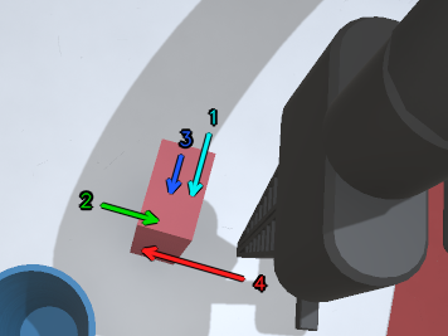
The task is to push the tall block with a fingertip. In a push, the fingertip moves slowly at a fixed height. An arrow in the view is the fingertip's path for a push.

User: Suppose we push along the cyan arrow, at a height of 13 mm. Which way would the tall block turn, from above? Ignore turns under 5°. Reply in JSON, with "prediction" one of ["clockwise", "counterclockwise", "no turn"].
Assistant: {"prediction": "clockwise"}
